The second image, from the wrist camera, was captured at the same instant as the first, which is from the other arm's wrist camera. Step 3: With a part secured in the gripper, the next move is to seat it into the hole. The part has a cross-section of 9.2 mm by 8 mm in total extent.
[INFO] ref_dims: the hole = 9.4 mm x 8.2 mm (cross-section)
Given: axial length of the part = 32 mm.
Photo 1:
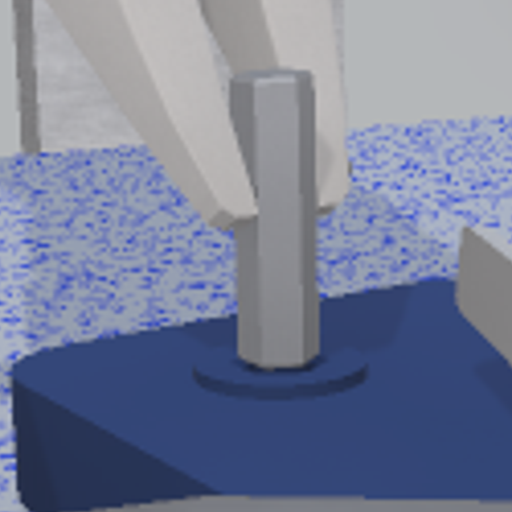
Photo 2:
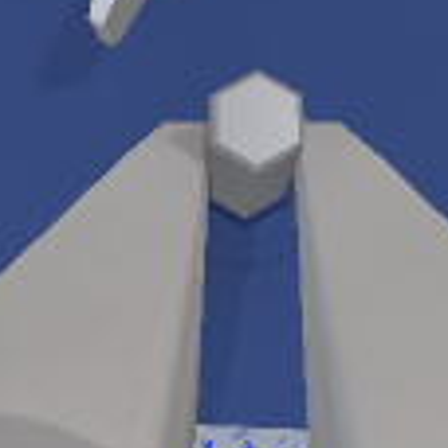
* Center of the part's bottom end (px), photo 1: [279, 358]
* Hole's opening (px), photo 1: [279, 361]
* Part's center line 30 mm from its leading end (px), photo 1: [272, 92]
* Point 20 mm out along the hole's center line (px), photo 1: [274, 185]
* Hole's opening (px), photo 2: [245, 178]
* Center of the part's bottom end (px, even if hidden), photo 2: [245, 178]
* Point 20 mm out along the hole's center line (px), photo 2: [247, 153]
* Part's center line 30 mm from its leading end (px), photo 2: [256, 124]
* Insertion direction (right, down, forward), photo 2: [-0.01, 0.15, 0.99]
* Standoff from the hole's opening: 0.3 mm
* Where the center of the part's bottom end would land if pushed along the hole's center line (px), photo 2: [245, 178]
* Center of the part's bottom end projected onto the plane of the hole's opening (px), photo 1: [279, 361]

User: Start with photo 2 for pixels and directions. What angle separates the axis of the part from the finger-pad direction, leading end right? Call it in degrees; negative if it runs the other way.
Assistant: -2

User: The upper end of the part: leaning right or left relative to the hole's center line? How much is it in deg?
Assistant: Right, 1 degree

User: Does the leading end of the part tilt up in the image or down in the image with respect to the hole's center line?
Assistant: Down

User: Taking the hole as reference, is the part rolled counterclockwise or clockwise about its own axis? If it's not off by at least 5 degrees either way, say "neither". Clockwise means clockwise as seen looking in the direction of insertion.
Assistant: neither
